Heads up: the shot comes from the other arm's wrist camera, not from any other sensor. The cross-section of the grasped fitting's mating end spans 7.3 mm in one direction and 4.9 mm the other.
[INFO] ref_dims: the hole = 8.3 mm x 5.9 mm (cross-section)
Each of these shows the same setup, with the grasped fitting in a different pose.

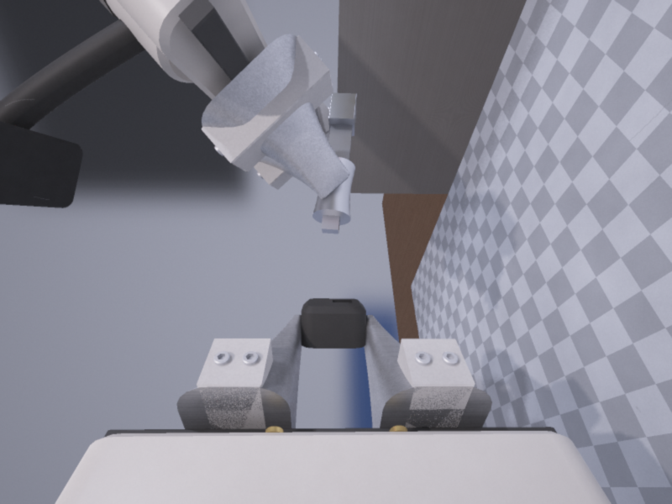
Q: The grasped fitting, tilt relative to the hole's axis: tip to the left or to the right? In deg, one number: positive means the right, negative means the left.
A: -4.8
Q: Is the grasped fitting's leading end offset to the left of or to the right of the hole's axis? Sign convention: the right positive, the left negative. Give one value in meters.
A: -0.006
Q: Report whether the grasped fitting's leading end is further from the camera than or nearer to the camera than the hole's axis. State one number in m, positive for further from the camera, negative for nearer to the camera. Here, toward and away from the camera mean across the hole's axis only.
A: 0.003
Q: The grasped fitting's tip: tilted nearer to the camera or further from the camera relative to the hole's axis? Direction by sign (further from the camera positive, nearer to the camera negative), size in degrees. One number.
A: -21.7
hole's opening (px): [342, 301]

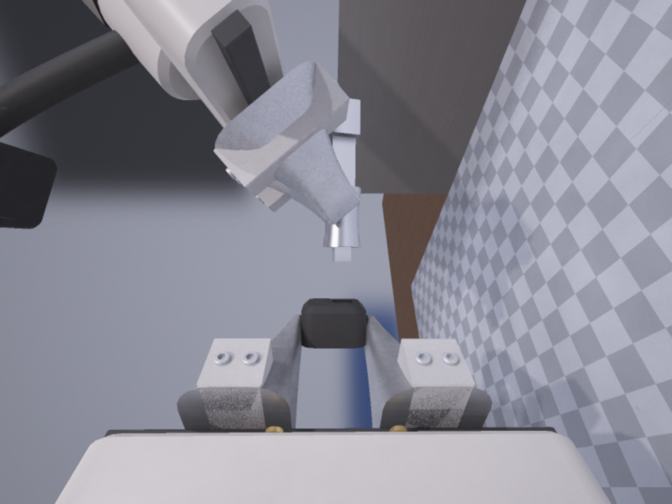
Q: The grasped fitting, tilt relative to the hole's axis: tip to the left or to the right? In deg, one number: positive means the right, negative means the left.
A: 0.1
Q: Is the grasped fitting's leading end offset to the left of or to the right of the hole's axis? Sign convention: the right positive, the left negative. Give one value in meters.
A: -0.001
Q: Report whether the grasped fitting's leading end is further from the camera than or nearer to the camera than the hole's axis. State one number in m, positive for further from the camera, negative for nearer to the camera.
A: 0.006
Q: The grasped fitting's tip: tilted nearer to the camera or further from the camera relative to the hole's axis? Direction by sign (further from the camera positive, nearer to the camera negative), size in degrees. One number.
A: -3.6
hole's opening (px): [342, 301]

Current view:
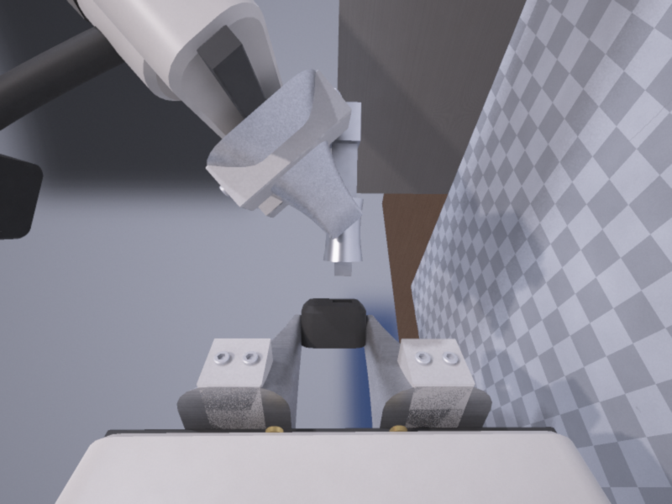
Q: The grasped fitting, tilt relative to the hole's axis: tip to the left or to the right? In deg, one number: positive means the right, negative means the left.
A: 0.0
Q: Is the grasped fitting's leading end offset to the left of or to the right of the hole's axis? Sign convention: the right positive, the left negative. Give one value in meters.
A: 0.000
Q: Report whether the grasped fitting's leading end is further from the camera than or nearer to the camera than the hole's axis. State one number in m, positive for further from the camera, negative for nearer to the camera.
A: 0.000
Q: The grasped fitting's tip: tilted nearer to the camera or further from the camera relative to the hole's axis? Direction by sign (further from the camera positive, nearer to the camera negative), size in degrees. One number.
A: 0.0
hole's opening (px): [342, 301]

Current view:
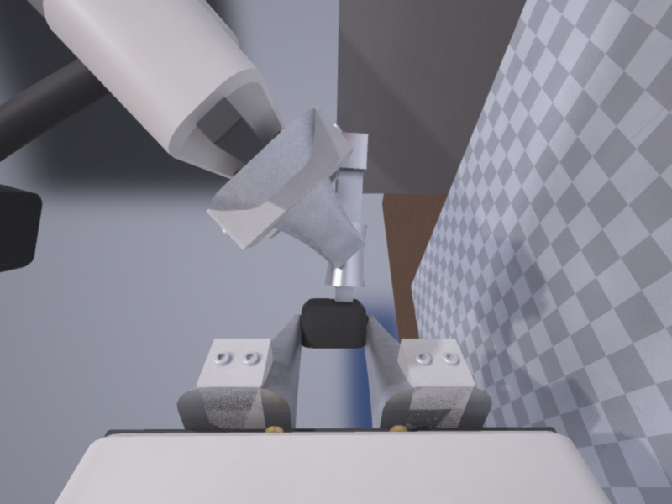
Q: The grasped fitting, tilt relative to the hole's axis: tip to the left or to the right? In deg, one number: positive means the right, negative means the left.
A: -2.3
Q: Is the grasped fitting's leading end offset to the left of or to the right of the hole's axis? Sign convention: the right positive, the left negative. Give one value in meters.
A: 0.001
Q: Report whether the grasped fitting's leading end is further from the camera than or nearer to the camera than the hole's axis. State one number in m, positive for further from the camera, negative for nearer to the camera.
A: -0.004
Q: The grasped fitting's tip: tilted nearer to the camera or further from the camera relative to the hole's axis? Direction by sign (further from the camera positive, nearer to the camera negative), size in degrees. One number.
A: -7.7
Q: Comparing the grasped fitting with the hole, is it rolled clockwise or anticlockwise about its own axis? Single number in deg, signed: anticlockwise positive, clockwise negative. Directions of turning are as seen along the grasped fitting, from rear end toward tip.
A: 0.1
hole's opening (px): [342, 301]

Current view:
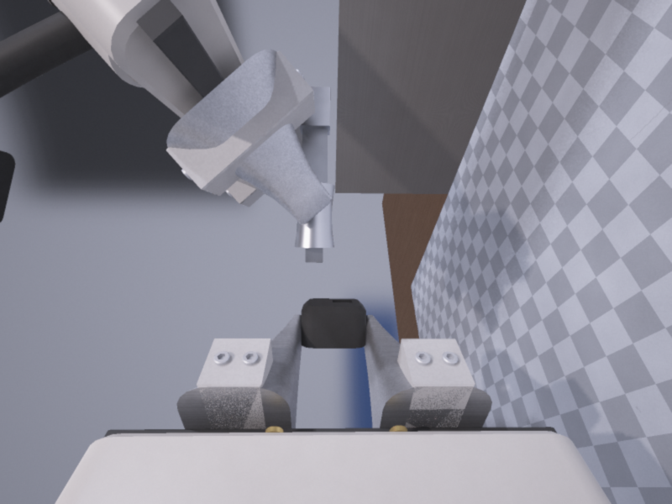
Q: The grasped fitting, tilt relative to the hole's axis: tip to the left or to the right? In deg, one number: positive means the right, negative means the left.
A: 0.2
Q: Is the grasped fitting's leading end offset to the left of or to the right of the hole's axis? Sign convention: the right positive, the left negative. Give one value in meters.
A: -0.012
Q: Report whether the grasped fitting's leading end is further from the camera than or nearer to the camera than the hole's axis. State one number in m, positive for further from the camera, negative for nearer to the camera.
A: 0.000
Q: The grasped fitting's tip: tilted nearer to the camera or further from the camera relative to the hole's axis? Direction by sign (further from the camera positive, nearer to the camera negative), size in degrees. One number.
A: 0.0
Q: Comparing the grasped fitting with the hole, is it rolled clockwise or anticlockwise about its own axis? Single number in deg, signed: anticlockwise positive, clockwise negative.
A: 0.0
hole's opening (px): [342, 301]

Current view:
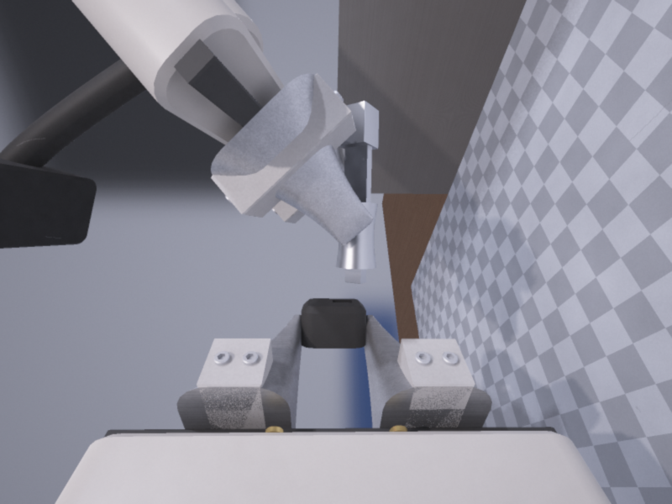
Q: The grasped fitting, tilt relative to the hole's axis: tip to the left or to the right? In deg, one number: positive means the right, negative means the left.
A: -0.2
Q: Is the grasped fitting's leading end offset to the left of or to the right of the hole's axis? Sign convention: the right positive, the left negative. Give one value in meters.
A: 0.005
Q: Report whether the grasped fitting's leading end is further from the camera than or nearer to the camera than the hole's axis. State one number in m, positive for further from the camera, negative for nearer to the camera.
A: -0.004
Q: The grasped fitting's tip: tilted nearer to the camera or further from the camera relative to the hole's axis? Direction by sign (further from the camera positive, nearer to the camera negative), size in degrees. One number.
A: 0.4
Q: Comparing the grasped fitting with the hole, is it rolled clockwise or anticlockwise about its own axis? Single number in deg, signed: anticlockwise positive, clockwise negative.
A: -35.1
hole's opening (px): [342, 301]

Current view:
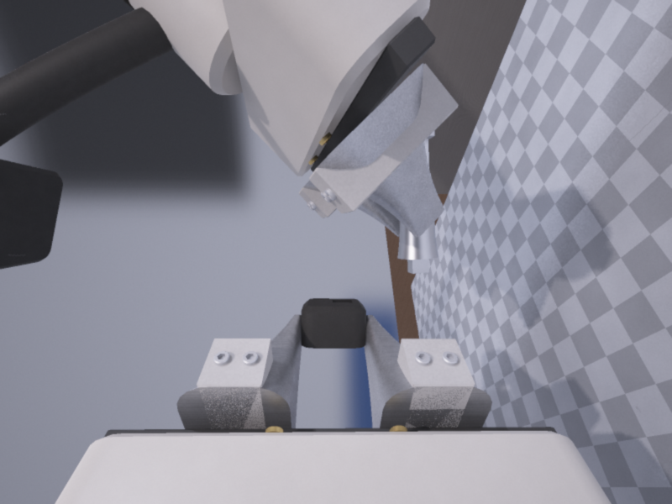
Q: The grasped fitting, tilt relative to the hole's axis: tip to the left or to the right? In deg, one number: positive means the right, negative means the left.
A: 3.4
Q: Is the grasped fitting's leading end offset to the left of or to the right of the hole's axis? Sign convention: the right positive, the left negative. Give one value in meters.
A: 0.032
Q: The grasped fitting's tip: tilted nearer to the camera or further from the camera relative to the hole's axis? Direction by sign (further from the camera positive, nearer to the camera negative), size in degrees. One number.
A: 2.3
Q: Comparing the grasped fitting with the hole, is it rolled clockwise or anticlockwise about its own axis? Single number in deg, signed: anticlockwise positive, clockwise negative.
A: 9.0
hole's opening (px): [342, 301]
